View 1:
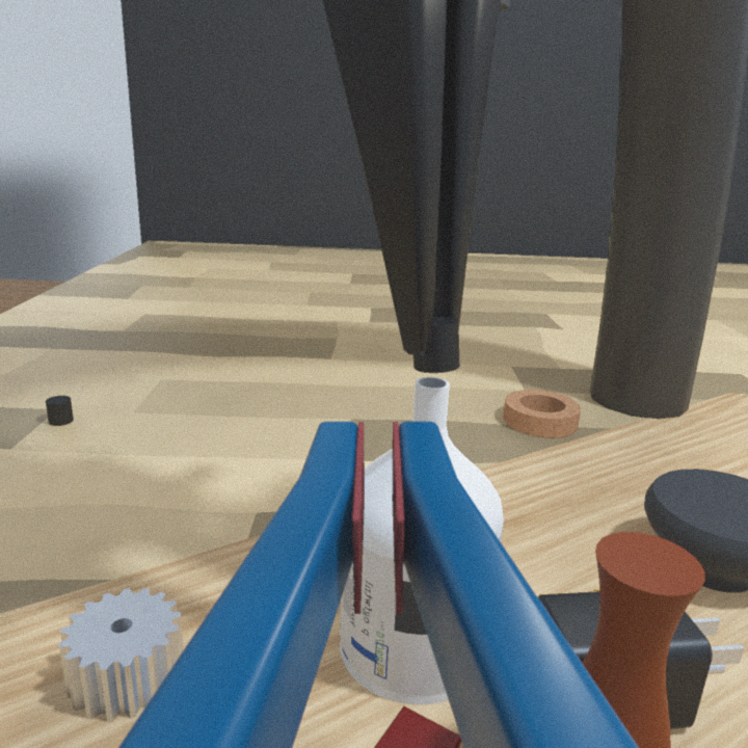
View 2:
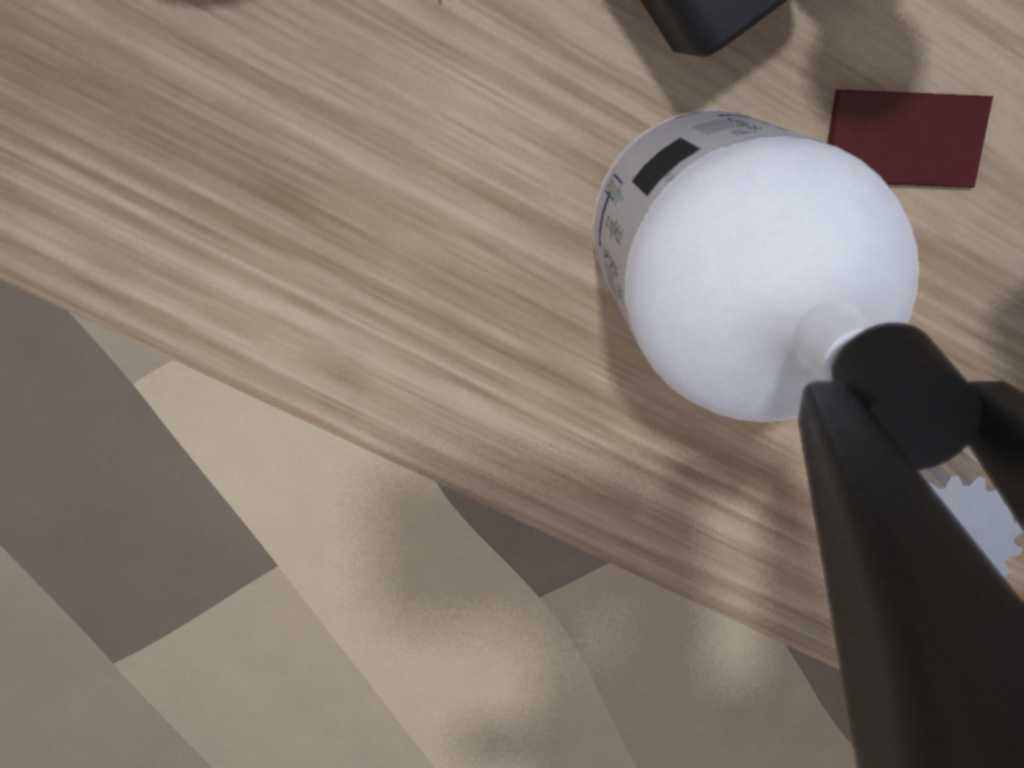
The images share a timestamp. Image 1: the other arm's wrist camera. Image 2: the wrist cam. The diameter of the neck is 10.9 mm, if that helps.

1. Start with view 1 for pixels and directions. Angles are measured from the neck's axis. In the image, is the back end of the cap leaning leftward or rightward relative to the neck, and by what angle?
Leftward, 6.6°

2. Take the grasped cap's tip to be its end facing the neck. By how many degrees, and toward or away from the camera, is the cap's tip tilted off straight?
5.1 degrees, toward the camera.

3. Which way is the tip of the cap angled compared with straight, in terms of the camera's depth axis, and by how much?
Toward the camera, 5.1°

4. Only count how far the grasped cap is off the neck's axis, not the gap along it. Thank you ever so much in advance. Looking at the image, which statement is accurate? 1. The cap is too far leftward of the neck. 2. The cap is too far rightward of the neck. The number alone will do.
2

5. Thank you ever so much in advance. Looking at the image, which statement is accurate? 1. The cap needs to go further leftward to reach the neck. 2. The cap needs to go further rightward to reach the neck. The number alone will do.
1

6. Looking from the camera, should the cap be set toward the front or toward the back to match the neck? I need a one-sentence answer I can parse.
It should be set toward the back.

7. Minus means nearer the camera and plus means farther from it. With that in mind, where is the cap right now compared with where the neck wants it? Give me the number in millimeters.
-1.3 mm
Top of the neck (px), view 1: (432, 382)
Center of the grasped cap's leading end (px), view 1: (436, 367)
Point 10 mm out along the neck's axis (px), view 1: (434, 352)
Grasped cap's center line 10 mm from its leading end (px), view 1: (435, 336)
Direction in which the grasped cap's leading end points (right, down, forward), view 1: [0.07, 0.97, 0.25]
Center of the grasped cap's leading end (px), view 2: (883, 368)
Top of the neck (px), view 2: (861, 365)
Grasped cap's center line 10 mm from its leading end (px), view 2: (909, 404)
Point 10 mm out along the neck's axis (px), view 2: (889, 389)
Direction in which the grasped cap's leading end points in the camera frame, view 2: [0.00, -0.48, 0.88]
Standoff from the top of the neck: 5.7 mm
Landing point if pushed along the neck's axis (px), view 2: (868, 355)
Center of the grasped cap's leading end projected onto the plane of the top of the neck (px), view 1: (435, 384)

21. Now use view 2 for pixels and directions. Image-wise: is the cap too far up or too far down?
Too far up
